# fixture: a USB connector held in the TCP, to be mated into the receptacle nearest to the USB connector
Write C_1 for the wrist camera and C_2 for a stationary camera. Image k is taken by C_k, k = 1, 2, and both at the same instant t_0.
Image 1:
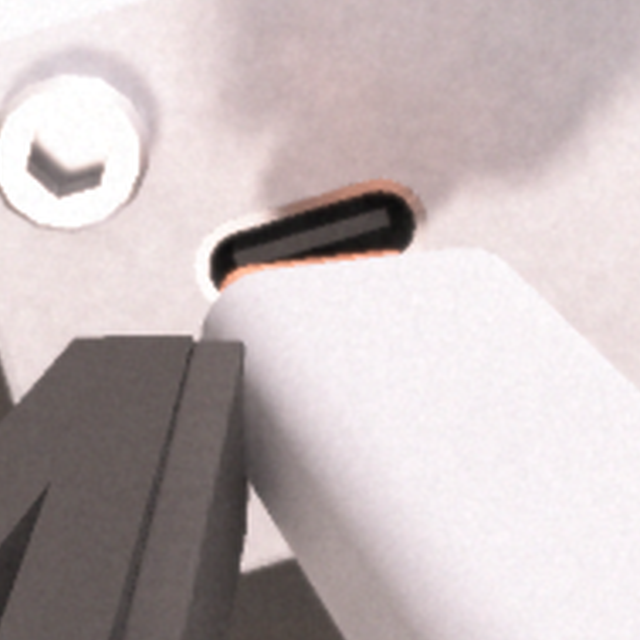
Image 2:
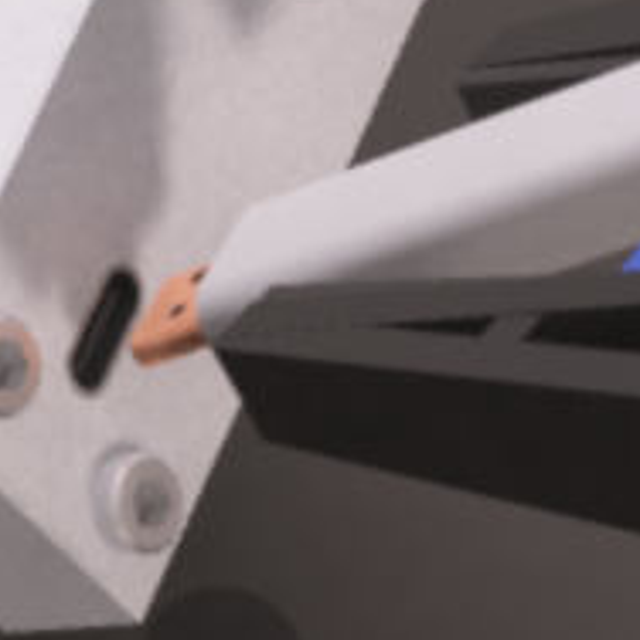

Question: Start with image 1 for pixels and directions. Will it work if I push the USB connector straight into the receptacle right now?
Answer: Not yet. Tilt the USB connector's tail end 12.5 deg left and 2.9 deg to the far side, pivoting on its tip. Turn it 15.2 deg counterclockwise, as seen from its tail end. Then slide it straight in.
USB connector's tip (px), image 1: (317, 287)
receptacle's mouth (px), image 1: (312, 245)
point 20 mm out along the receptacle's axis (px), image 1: (329, 451)
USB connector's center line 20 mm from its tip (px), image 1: (458, 461)
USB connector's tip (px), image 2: (156, 323)
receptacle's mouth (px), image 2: (105, 330)
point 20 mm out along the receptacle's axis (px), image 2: (344, 296)
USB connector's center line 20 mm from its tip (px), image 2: (420, 230)
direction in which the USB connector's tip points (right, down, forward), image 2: [-0.67, 0.18, 0.72]
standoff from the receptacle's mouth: 4 mm
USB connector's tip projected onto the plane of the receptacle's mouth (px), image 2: (106, 330)
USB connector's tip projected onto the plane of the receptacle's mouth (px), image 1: (313, 248)
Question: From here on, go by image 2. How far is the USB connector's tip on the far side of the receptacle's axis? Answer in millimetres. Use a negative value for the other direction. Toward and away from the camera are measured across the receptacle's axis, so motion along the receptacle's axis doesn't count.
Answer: 0
